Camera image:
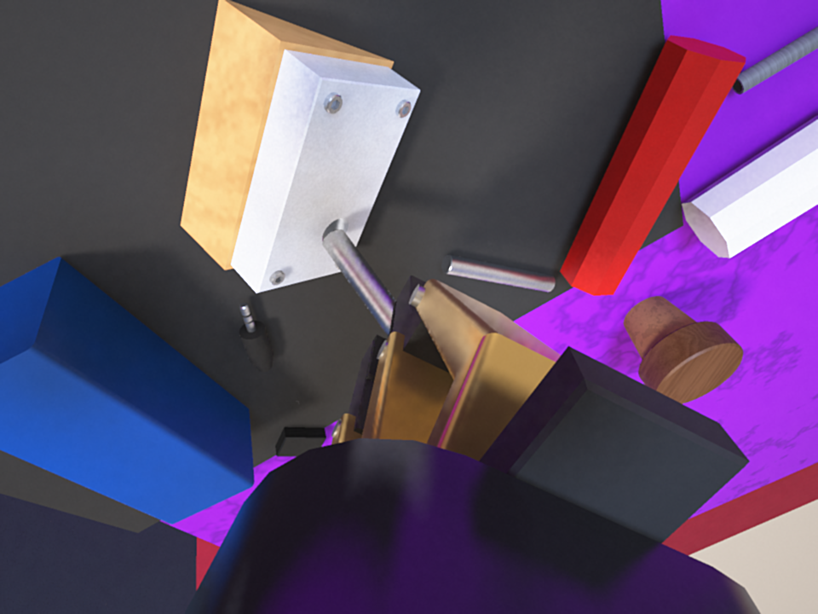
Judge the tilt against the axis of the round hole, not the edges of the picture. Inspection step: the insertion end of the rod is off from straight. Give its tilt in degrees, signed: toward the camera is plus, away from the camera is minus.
5°

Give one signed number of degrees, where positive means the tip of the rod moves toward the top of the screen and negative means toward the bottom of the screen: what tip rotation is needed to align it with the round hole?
-9

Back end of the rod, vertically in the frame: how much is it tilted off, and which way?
9°, down

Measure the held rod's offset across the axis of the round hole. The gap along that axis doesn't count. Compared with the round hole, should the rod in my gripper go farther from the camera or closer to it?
It should go farther from the camera.

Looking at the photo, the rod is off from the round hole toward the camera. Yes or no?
Yes
